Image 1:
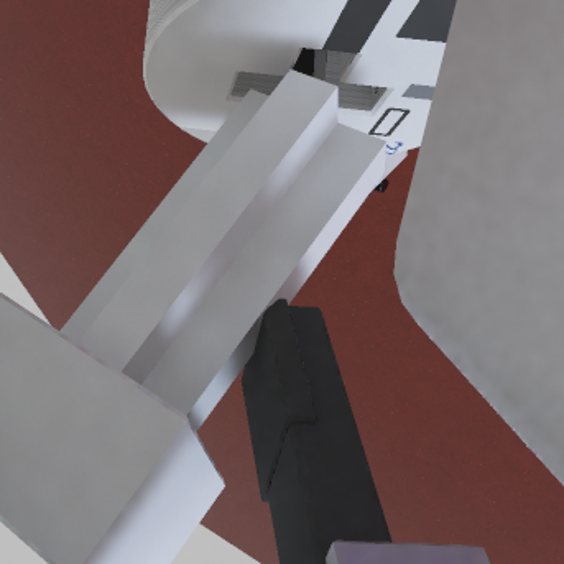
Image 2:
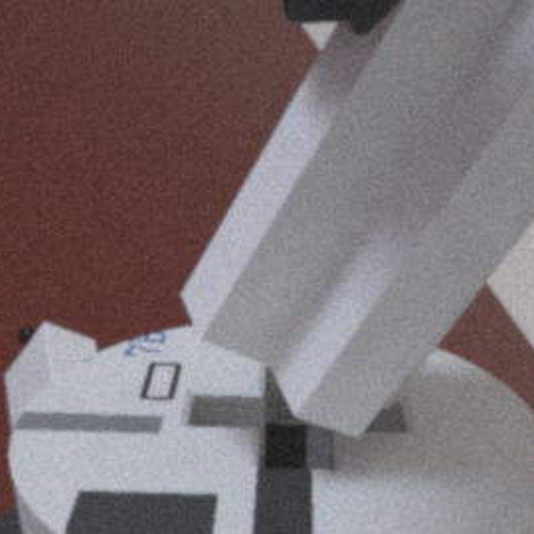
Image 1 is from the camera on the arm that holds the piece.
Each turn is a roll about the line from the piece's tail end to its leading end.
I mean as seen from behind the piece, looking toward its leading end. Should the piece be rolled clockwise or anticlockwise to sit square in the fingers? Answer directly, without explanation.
Clockwise
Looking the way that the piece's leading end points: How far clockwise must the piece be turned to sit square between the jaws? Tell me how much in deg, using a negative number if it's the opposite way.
22
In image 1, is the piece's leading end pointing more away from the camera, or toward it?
Away
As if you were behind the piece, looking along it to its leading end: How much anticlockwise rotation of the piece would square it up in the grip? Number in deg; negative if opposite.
-22
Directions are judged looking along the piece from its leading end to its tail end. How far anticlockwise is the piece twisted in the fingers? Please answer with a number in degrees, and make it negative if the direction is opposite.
-22
